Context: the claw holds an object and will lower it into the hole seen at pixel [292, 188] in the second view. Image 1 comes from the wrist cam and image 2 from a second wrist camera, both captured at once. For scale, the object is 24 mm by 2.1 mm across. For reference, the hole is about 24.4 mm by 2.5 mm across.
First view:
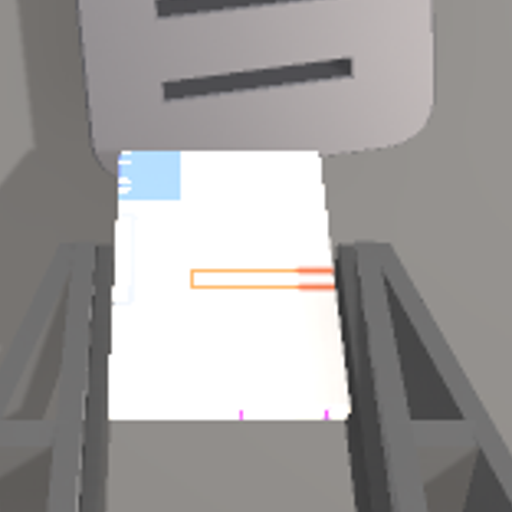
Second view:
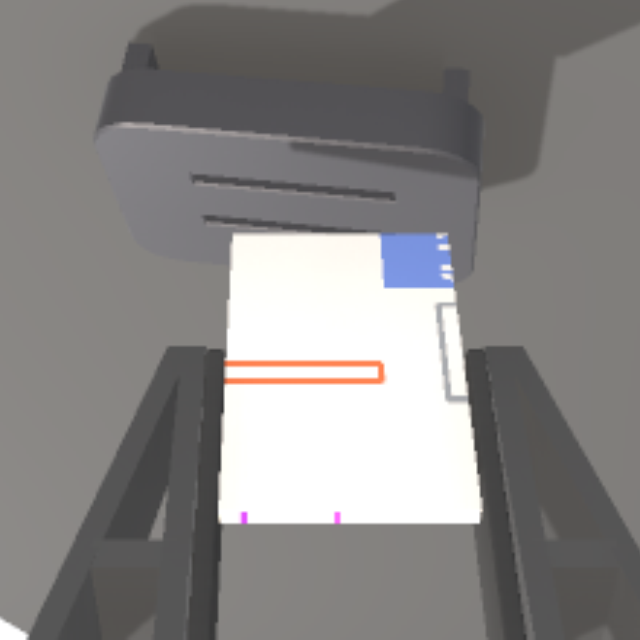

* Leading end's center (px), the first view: [219, 155]
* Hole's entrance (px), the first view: [258, 80]
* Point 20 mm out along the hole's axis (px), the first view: [293, 167]
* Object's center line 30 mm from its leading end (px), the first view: [228, 393]
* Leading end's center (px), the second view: [339, 239]
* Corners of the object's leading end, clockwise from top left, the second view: [232, 233], [447, 233], [446, 245], [232, 245]
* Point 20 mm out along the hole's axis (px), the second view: [268, 357]
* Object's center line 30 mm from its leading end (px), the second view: [349, 496]
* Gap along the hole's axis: 7.8 mm
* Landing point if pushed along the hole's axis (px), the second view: [347, 175]
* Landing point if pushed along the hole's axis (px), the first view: [209, 121]
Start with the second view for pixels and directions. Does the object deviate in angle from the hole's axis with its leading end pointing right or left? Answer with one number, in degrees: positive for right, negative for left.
-6
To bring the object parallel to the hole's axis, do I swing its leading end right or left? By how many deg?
Right, 6 deg
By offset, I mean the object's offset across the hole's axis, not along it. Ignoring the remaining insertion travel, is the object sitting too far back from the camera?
No.
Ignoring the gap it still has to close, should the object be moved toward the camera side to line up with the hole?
No
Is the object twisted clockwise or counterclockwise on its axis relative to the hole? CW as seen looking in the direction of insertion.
Clockwise
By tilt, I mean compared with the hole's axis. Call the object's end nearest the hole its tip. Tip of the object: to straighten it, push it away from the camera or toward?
Toward
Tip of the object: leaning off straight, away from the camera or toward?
Away
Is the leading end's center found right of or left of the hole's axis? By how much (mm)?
Right, 6.1 mm
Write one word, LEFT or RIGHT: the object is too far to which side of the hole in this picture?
RIGHT
